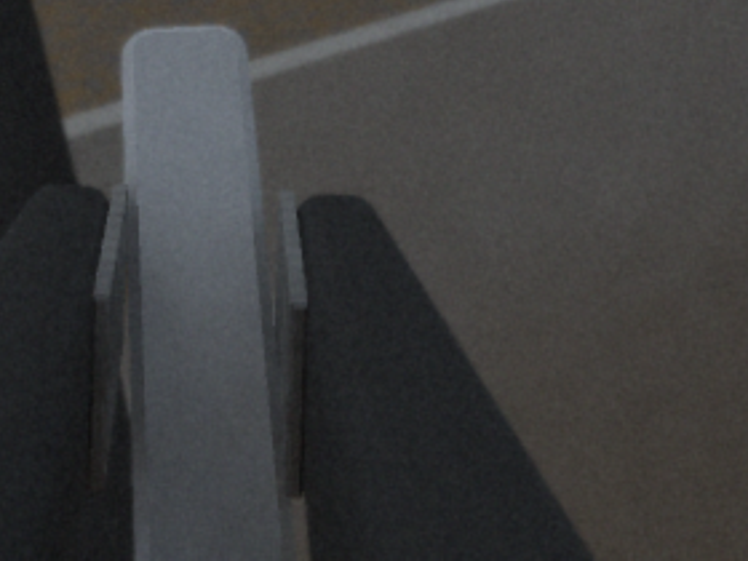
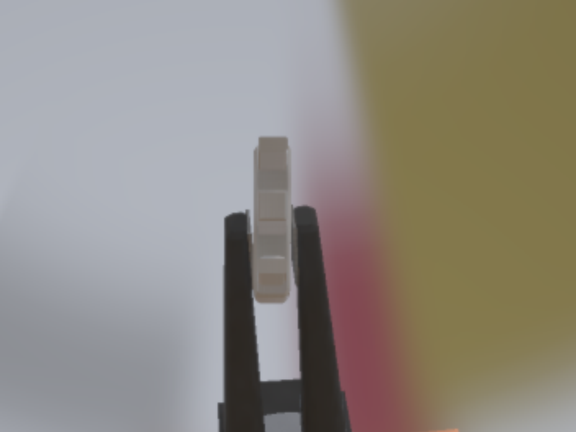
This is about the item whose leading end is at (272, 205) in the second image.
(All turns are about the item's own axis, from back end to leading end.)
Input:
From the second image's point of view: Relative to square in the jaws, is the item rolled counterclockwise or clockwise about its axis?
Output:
Clockwise
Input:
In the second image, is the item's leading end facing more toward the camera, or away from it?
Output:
Toward
